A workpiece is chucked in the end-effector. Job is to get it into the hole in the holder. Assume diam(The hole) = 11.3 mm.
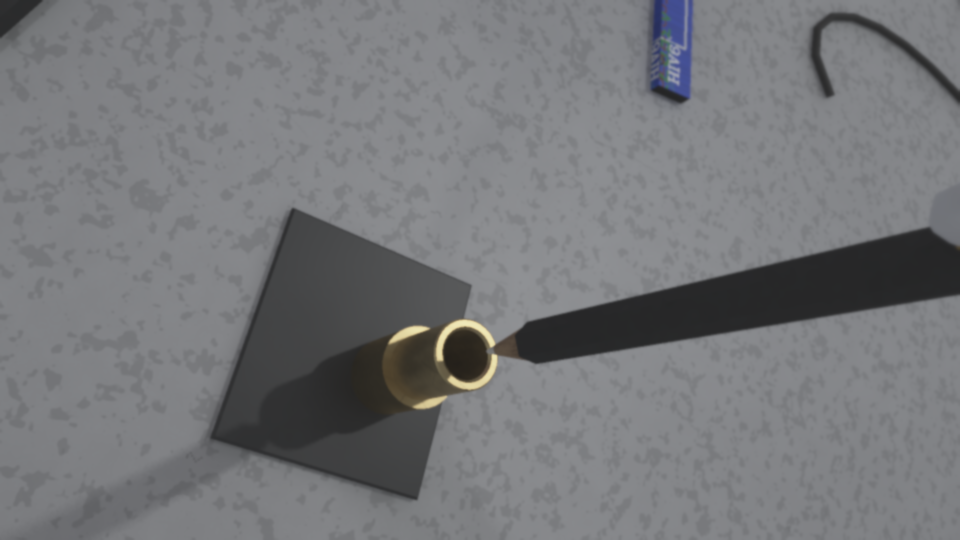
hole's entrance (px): (467, 354)
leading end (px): (488, 351)
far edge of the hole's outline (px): (488, 348)
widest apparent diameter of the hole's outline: 51 px
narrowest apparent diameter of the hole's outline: 44 px
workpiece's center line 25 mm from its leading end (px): (561, 337)
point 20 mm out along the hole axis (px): (515, 341)
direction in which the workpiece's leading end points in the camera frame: [-0.55, 0.19, 0.81]
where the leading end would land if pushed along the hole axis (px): (473, 355)
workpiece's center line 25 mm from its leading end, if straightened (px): (554, 334)
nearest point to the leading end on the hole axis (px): (481, 350)

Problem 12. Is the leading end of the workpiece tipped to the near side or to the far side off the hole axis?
near side

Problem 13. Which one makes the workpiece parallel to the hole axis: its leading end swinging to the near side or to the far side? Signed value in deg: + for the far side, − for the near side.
3

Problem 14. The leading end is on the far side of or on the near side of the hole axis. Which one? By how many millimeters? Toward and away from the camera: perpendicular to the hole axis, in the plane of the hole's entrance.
far side, 2 mm

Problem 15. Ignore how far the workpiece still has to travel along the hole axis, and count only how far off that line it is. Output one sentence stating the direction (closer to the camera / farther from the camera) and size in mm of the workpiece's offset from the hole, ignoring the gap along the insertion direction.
The workpiece is 2 mm farther from the camera.

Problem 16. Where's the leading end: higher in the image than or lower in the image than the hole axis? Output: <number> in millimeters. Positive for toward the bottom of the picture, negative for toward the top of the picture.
1

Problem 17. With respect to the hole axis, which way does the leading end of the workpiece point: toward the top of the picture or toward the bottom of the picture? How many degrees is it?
up, 2 degrees

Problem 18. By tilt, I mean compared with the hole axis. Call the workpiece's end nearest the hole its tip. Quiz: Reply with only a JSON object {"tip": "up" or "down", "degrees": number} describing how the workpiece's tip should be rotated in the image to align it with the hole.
{"tip": "down", "degrees": 2}
